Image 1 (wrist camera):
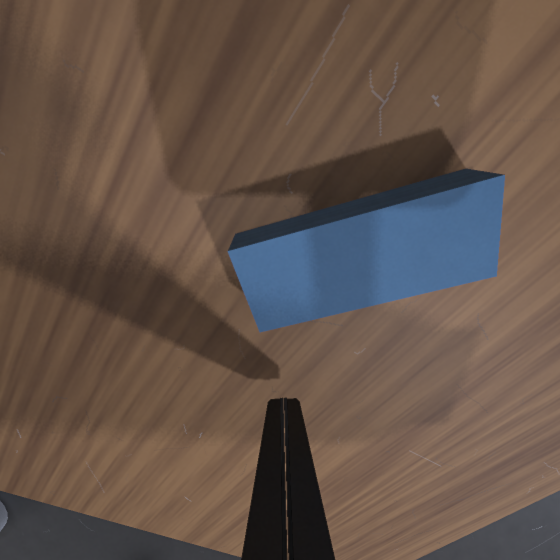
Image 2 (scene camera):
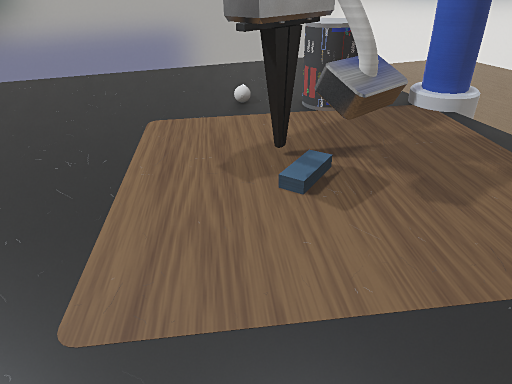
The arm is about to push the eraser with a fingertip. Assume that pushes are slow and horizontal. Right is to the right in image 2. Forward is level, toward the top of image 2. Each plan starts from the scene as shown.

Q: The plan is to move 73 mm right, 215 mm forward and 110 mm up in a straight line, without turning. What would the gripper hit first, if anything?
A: The can

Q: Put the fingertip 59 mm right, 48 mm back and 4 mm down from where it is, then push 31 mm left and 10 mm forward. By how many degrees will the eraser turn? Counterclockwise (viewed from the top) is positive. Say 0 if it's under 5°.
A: 28

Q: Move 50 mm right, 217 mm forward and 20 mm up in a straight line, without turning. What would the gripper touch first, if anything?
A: The can
